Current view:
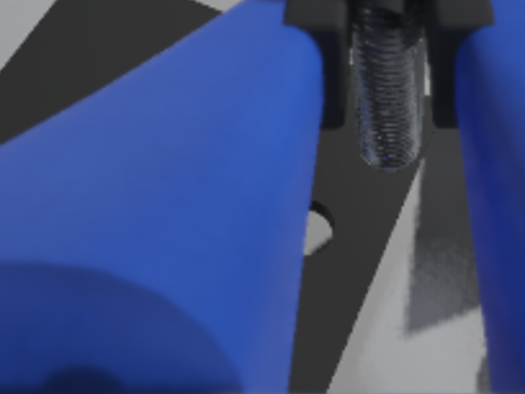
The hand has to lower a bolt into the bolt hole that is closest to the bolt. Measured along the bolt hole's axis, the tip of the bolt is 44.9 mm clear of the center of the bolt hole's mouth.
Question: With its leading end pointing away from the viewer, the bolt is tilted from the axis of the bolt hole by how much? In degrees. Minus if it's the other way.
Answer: 5

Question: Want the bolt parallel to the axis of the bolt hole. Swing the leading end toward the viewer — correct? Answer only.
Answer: Yes
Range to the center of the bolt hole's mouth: 21.9 cm
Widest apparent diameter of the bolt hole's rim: 57 px
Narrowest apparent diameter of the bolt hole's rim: 55 px
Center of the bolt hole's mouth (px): (306, 226)
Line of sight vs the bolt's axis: 23°

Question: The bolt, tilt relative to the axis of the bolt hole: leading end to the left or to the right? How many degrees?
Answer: 7° right

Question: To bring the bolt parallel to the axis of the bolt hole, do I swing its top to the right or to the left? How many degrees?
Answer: 7° right
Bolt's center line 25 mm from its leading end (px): (389, 86)
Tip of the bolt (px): (389, 144)
